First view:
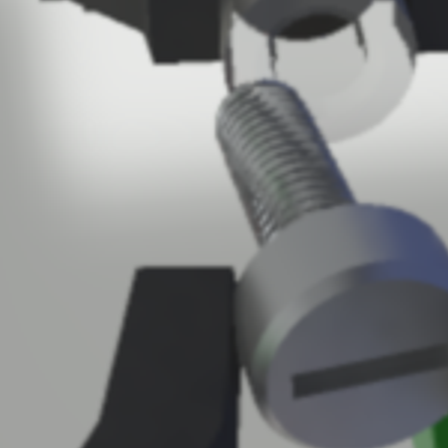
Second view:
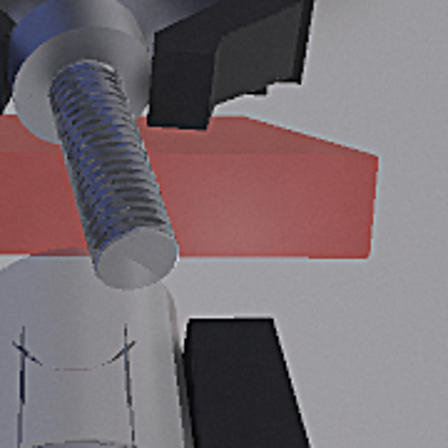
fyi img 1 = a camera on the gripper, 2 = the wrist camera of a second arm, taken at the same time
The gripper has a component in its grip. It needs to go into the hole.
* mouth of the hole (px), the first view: (320, 64)
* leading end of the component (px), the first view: (259, 119)
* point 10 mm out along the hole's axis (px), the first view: (327, 106)
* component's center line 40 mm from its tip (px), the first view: (349, 315)
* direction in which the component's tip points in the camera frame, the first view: [-0.22, -0.55, 0.80]
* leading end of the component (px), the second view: (137, 262)
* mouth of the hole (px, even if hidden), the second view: (73, 324)
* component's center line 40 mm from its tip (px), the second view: (81, 81)
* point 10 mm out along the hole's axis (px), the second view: (72, 270)
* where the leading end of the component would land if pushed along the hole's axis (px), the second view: (143, 325)
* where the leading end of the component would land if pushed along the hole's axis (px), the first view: (254, 69)
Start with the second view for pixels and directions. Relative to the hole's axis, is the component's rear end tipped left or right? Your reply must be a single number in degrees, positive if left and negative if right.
+9
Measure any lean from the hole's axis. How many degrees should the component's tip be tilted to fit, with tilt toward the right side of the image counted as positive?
-9°
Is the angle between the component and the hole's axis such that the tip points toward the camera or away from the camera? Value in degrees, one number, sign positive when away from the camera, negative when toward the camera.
+5
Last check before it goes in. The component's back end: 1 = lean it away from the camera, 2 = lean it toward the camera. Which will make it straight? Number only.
1
